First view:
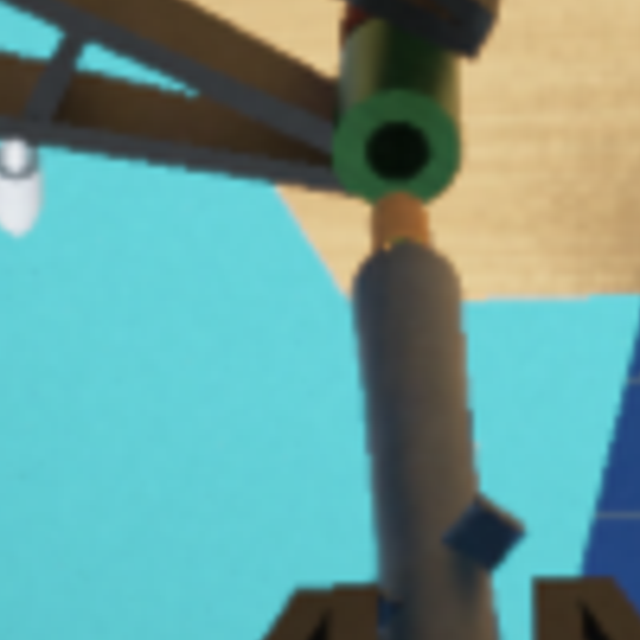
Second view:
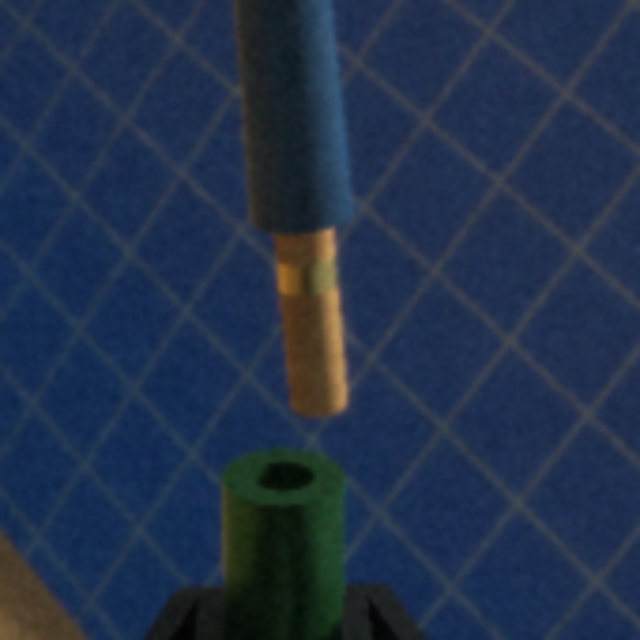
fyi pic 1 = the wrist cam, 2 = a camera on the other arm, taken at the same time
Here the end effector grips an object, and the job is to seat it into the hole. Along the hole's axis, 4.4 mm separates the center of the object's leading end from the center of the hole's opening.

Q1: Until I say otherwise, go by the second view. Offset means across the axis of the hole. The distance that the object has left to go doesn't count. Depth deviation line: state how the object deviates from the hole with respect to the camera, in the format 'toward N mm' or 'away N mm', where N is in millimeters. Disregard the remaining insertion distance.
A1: away 1.3 mm

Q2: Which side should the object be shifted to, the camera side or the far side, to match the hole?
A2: The camera side, 1.3 mm.

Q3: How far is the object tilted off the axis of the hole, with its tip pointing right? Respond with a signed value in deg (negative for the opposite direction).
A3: 5.3
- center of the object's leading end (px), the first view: [398, 220]
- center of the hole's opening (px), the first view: [397, 151]
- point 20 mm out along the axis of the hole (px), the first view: [396, 290]
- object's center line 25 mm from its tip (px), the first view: [413, 375]
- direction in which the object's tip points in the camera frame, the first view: [-0.08, -0.44, 0.89]
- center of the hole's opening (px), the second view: [283, 476]
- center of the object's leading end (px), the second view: [319, 405]
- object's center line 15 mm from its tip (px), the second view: [298, 184]
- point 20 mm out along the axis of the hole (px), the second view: [283, 179]
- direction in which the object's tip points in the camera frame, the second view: [0.08, 0.87, 0.49]
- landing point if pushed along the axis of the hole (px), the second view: [318, 466]
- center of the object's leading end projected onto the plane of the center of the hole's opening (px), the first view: [398, 191]

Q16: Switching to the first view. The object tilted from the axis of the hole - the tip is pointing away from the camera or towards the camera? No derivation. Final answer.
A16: away

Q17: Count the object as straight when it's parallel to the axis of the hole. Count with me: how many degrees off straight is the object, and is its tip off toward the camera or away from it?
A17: 4.9 degrees, away from the camera.

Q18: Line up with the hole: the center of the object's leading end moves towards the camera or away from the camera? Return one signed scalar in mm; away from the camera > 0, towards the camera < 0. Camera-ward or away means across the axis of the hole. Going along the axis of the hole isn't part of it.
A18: -2.7

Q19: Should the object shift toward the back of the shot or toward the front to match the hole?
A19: Toward the front
